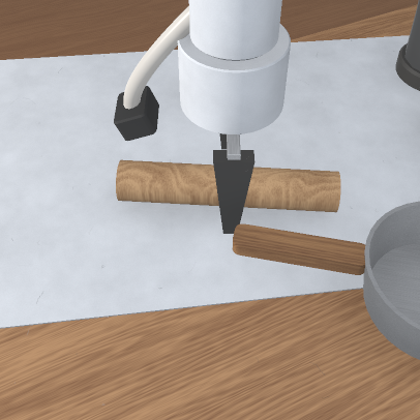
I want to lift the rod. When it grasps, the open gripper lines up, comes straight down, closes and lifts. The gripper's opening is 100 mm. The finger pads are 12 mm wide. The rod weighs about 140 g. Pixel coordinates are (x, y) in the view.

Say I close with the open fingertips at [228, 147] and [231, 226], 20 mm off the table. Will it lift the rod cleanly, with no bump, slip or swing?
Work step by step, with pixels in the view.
Way in: clear.
The fingers overlap it by 18 mm from their tips.
Width at the pads: 38 mm
Once gripped, the pads press on it about 5° from head-on.
Weight: about 140 g
Center of mass: [228, 186], 1 mm horizontally from the middle of where it's gripped
The pads can hold that.
Answer: Yes.
